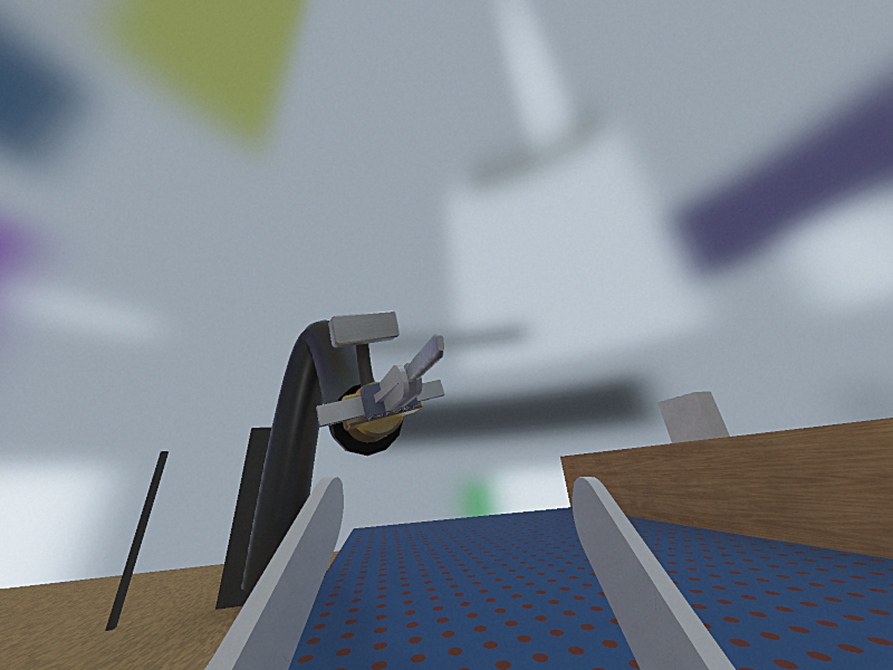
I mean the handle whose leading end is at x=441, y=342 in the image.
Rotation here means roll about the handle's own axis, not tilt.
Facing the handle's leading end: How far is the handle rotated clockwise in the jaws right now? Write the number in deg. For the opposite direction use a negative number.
15
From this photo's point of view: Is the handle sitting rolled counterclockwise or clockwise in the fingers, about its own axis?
Clockwise
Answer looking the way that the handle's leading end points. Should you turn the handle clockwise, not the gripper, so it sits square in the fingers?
Yes
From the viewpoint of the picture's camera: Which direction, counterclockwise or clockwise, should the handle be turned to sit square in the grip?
Counterclockwise
